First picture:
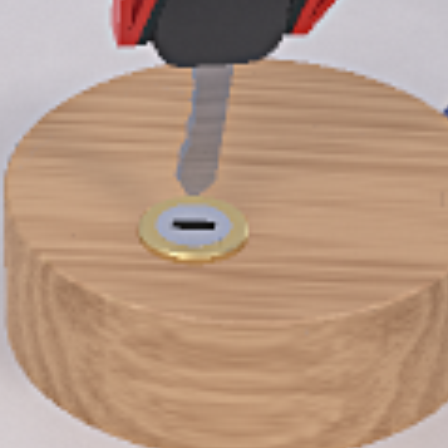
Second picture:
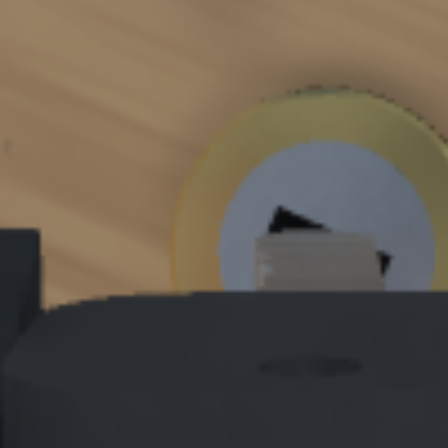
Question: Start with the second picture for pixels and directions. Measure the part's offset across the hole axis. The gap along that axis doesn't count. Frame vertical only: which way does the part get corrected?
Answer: Toward the bottom
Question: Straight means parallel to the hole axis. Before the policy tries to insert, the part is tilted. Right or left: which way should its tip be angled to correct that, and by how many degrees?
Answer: Right, 7 degrees
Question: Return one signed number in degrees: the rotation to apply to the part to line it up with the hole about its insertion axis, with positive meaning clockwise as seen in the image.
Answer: 23
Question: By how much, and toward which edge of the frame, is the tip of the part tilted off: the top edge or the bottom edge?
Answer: 2° toward the top edge
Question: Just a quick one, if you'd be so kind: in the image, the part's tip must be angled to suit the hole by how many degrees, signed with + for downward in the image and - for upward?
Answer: +2°
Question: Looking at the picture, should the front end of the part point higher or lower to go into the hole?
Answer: lower
